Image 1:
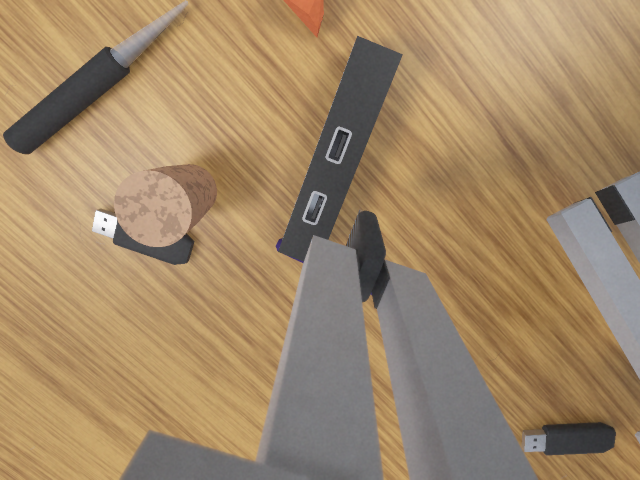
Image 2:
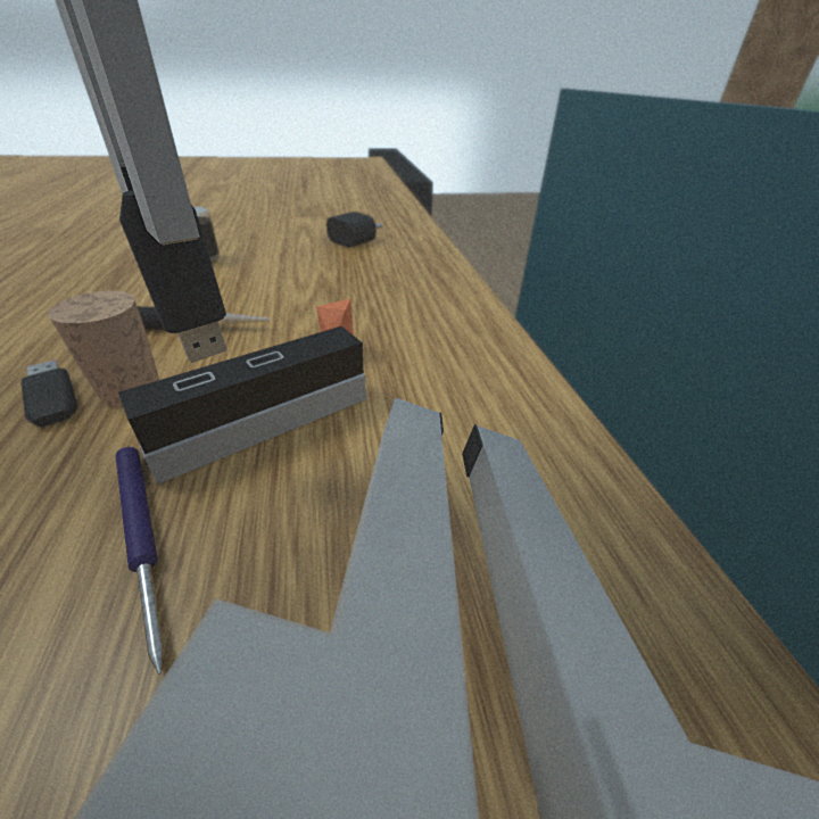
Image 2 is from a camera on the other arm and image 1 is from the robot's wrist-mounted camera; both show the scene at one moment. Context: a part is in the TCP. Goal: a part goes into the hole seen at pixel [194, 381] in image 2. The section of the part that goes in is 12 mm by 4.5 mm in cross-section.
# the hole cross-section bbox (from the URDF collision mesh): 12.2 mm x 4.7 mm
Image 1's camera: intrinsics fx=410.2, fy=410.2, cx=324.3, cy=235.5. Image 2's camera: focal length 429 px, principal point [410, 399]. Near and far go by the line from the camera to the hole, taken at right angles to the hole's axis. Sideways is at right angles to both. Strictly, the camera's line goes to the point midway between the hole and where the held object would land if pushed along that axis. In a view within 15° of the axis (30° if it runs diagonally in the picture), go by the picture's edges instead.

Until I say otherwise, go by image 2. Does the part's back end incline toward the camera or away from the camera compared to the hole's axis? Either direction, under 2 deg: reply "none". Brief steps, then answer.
If it were straight, the part would be seen about 61° from end-on
It's seen about 60° from end-on
Its back end leans 61 - 60 = 1° toward the camera, so its leading end points away from the camera
Answer: none
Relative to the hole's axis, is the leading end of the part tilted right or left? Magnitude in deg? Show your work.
Leading end at [207, 354]
30 mm back along its center line: [177, 267]
If it were straight, that would be at [181, 266]
The difference has a component of 4.3 px left
At about 3.77 px/mm, that's 4.3 / 3.77 = 1.1 mm
Its back end leans asin(1.1 / 30) = 2° that way, so its leading end points right
Answer: Right, 2 deg
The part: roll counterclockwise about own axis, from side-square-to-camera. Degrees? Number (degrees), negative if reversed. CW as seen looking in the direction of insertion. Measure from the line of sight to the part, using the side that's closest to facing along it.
9
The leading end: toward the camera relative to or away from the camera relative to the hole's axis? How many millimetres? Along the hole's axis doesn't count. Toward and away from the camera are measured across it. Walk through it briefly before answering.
Image 2: leading end at [207, 354], hole at [194, 381]
Image 1: leading end at [359, 225], hole at [314, 208]
Let g be the gap along the axis, d the offset away from image 2's camera, and s the offset to the right in image 2
s ≈ 6.8 mm
In image 2 it looks 7.6 mm out along the axis: 0.85 g + 0.53 d - 0.01 s = 7.6
In image 1 it looks 18.2 mm across the axis (right is positive): -0.97 d + 0.24 s = 18.2
Solving: g = 19.7 mm, d = -17.1 mm
Answer: Toward, 17.1 mm
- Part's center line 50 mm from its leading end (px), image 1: [365, 280]
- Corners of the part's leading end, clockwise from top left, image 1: [359, 209], [370, 212], [359, 241], [348, 237]
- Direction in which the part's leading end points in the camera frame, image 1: [0.05, -0.32, 0.95]
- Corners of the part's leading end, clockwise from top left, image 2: [187, 357], [223, 345], [227, 351], [191, 363]
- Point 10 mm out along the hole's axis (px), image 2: [186, 359]
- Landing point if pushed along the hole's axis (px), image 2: [221, 400]
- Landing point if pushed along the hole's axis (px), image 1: [357, 213]
